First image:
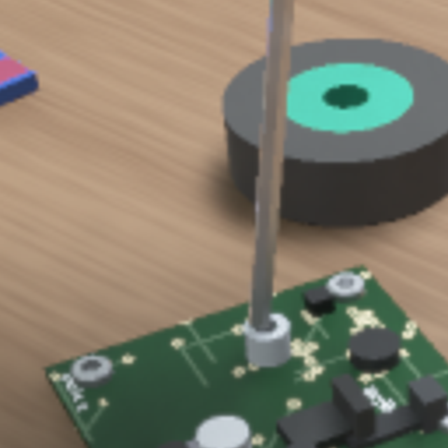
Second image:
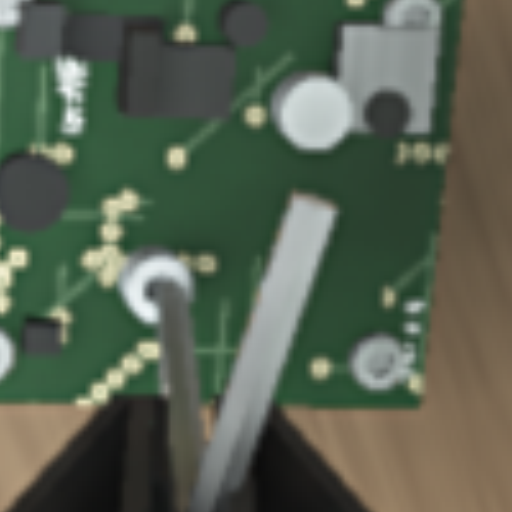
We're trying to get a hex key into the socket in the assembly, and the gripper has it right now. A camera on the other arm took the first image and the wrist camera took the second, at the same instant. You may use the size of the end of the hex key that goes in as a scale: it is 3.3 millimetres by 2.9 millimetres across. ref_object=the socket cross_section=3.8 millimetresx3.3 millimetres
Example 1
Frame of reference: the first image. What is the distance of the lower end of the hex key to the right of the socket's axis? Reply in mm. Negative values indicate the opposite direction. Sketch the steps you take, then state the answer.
Tip at (259, 325), socket at (266, 326)
Gap along the axis ≈ 0.4 mm
Pushed straight in, it lands at (259, 327)
Its miss has a component of 6.9 px to the left
Scale that way ≈ 6.95 px/mm
Offset = 6.9 / 6.95 = 1.0 mm
Answer: -1.0

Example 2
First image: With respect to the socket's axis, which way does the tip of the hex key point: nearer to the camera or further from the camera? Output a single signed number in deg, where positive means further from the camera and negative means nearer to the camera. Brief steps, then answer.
If it were straight, the hex key would be seen about 53° from end-on
It's seen about 56° from end-on
Its tail end leans 56 - 53 = 3° further from the camera, so its tip points nearer to the camera
Answer: -3

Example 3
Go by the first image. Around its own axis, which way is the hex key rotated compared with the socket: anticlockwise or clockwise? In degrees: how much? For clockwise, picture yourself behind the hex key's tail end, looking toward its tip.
Unclear from this view: somewhere between 37° clockwise and 0°. I'd look again from closer, or from another side.

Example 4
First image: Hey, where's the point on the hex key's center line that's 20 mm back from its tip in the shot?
(267, 204)

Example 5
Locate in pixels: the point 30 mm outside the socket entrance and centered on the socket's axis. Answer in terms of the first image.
(245, 147)

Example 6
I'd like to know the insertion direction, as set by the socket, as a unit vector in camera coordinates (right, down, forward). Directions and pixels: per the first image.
[-0.02, 0.76, 0.64]

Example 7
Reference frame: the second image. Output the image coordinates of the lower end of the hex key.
(170, 294)

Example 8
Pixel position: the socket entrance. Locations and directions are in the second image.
(160, 290)

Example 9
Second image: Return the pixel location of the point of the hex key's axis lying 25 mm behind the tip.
(177, 361)

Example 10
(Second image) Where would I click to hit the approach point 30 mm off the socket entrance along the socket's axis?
(223, 377)

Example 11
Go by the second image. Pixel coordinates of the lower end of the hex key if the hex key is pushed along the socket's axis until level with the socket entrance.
(170, 293)
